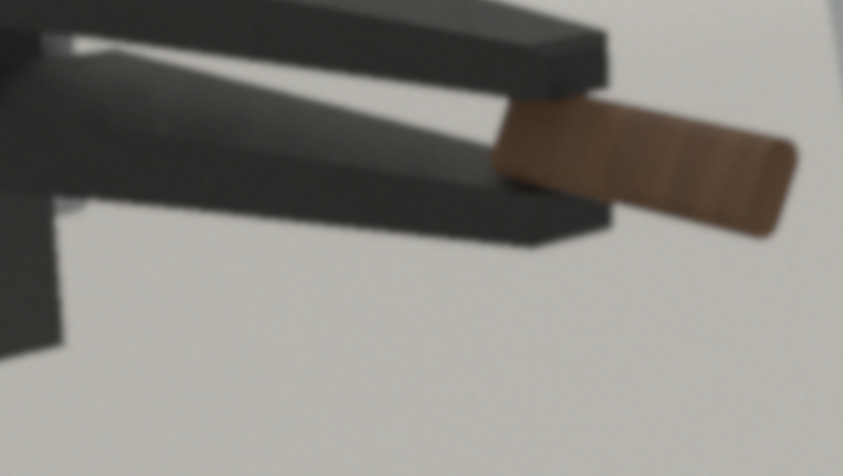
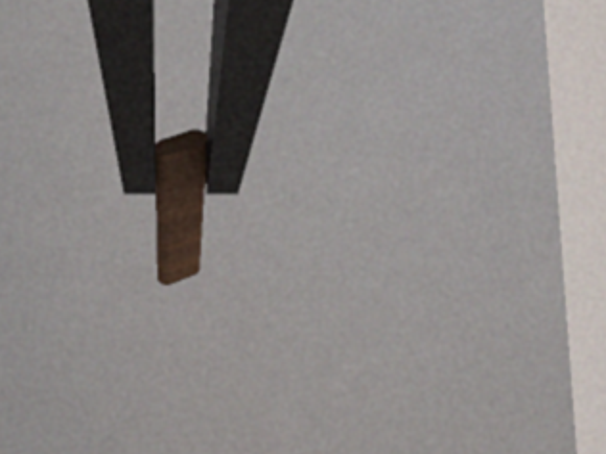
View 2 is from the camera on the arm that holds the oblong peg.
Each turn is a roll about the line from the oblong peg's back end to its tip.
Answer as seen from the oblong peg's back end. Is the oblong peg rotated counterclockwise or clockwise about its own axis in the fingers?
Counterclockwise

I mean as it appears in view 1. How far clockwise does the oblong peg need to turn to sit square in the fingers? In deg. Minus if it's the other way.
-25
